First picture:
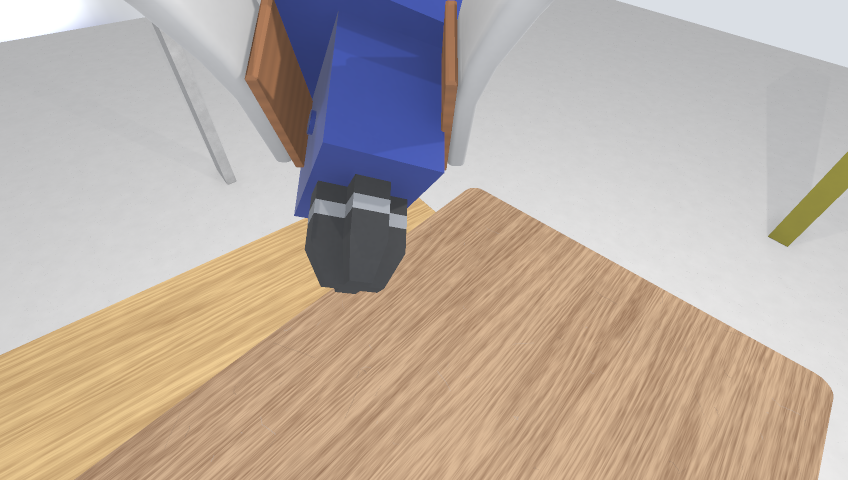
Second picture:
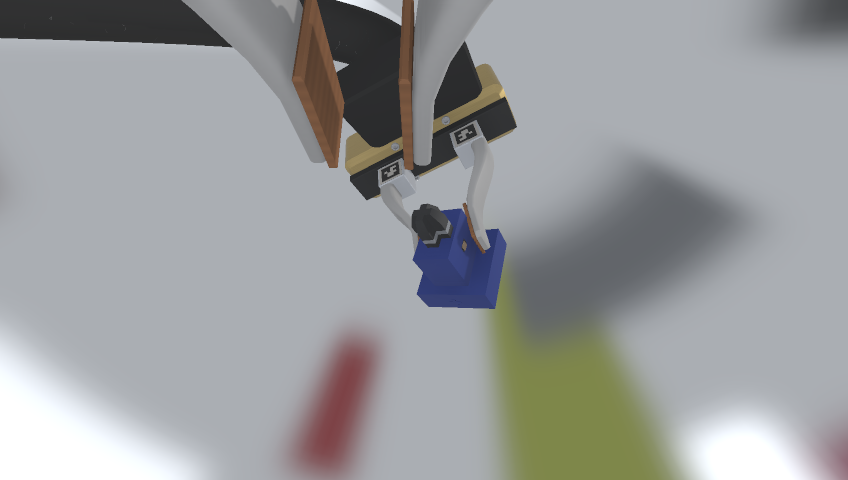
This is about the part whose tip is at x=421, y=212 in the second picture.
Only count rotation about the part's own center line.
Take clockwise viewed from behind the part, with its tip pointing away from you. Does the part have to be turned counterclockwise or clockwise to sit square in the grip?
Clockwise
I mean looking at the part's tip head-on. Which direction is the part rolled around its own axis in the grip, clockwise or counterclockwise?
Clockwise
